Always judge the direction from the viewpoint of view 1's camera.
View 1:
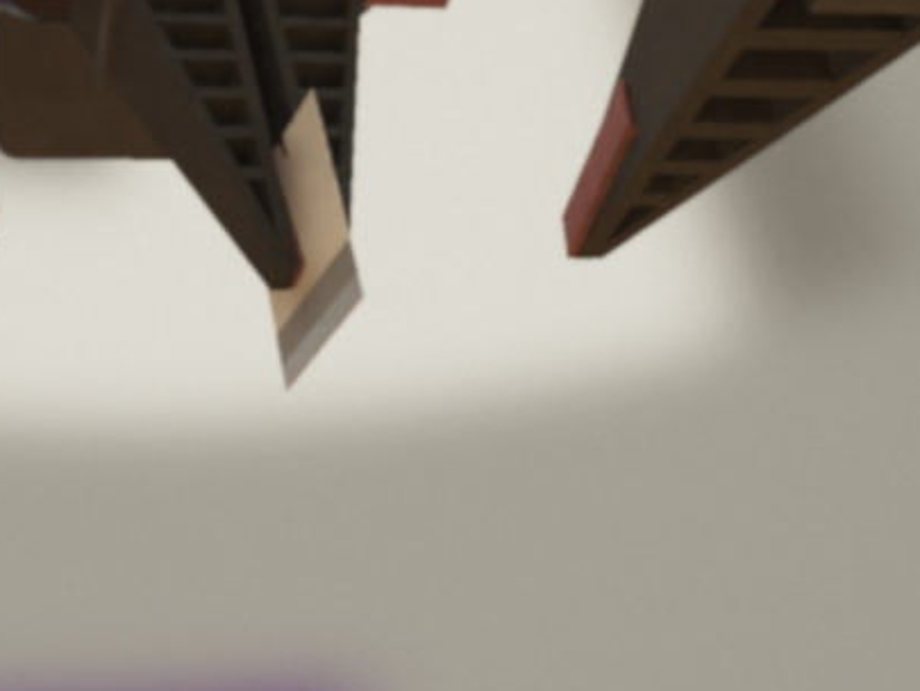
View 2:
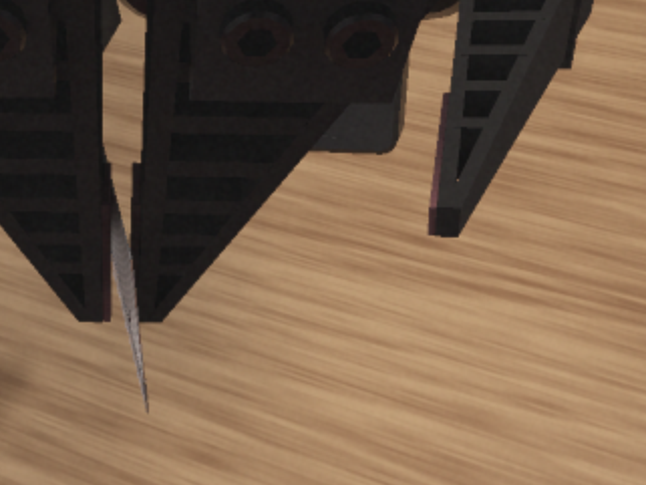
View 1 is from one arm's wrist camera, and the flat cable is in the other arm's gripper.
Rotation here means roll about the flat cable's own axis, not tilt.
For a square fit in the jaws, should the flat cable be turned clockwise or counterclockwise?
counterclockwise
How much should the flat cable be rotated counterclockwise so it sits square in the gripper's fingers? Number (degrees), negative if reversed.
12
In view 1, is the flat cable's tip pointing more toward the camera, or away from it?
toward
